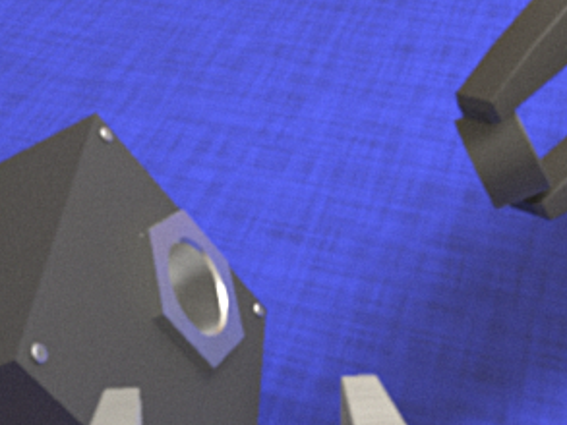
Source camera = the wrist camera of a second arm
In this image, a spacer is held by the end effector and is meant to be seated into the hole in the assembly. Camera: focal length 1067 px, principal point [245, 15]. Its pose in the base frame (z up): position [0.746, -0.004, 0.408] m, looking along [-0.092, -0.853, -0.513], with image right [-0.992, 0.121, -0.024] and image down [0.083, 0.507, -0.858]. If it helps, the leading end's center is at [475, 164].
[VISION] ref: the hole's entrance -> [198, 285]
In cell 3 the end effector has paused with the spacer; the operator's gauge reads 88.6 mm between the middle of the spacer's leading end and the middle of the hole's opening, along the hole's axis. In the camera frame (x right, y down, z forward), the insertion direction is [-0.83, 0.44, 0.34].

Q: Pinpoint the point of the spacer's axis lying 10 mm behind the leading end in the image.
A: [510, 149]
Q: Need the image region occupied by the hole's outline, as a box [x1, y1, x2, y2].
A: [170, 240, 224, 331]
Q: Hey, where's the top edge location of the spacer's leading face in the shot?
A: [453, 120]
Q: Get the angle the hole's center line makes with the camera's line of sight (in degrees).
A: 62
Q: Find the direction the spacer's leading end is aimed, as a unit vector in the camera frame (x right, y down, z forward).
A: [-0.88, 0.43, 0.18]
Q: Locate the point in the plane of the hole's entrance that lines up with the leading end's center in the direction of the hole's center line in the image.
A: [200, 284]
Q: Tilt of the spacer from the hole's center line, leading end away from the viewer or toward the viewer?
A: Toward
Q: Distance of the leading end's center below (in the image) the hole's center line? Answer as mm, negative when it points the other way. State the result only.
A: 0
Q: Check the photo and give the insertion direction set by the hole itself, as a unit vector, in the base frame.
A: [0.83, -0.17, -0.53]
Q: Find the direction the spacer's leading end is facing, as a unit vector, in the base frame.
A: [0.90, -0.04, -0.44]
